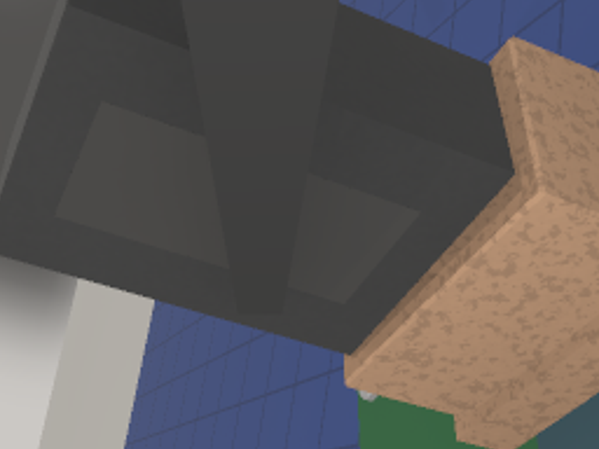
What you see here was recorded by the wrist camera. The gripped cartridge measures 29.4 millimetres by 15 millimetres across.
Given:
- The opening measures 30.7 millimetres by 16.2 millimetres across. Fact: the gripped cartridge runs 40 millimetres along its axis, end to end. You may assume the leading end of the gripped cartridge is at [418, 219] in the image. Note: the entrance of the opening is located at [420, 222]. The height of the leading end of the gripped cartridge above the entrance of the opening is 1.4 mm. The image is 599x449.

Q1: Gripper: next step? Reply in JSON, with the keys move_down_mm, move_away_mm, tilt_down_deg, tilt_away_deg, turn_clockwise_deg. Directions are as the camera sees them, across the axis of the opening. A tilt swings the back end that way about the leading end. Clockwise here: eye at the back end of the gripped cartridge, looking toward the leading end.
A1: {"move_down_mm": 0.2, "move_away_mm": 2.0, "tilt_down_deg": 0, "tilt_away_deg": 0, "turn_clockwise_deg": 3}
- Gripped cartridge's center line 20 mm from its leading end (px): [237, 157]
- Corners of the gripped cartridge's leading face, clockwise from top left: [492, 66], [517, 174], [351, 356], [345, 252]
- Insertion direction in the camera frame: [0.91, 0.26, 0.32]
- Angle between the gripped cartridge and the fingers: 65 deg
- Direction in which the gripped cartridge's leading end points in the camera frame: [0.91, 0.27, 0.31]
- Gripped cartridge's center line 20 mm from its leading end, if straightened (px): [237, 158]
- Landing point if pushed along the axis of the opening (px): [429, 223]
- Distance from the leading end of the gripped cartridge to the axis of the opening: 2.0 mm
